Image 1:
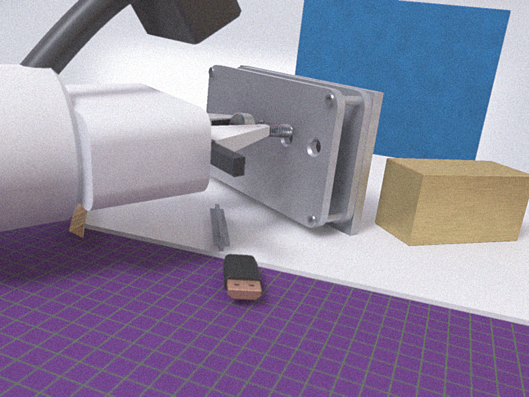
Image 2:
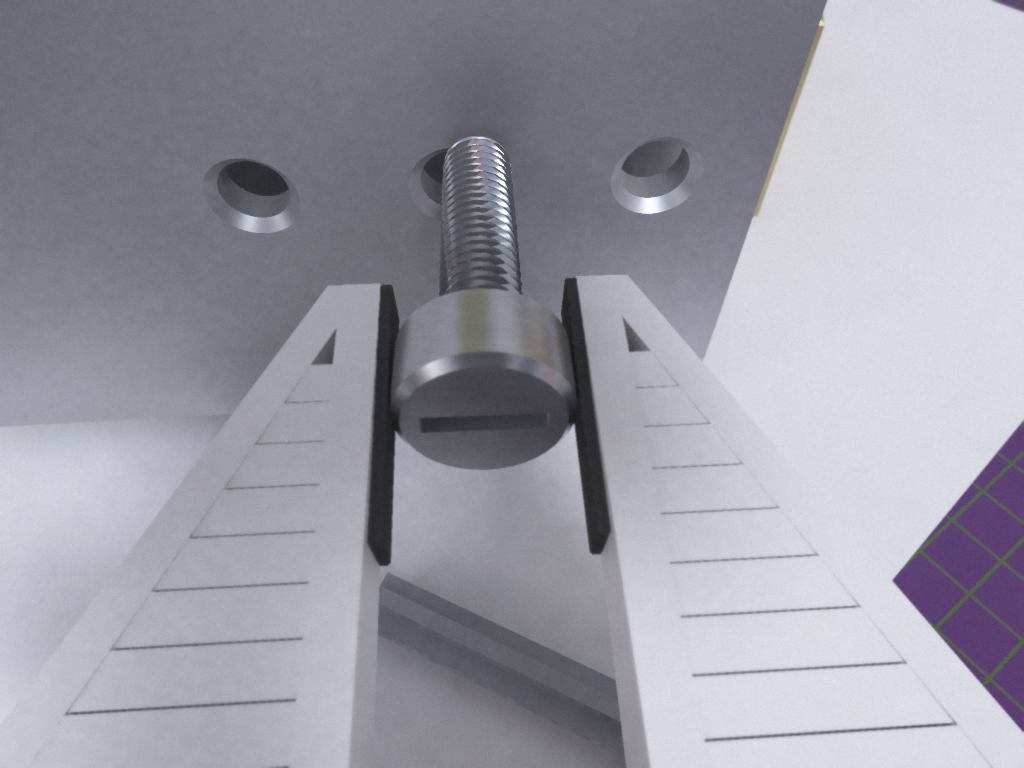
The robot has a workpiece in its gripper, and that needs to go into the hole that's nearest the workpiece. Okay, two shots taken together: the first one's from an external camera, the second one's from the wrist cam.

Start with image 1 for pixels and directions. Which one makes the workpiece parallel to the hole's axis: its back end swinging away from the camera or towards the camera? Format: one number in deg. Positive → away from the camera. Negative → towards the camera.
+1
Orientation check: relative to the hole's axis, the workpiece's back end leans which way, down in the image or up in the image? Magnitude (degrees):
up, 5 degrees
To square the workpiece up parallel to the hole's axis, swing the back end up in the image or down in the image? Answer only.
down
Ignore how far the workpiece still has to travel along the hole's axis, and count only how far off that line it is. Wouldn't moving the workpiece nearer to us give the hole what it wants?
No
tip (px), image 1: (288, 131)
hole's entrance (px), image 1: (286, 137)
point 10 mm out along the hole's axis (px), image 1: (273, 137)
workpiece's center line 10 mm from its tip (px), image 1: (275, 130)
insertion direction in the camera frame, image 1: [0.80, -0.09, 0.59]
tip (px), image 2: (477, 165)
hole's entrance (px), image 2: (455, 187)
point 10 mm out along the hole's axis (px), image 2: (456, 244)
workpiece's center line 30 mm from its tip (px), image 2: (482, 356)
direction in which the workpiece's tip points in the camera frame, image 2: [-0.05, -0.76, 0.65]
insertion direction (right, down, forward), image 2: [-0.05, -0.81, 0.58]
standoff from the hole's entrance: 2 mm
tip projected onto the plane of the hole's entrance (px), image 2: (476, 157)
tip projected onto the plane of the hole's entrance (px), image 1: (290, 131)
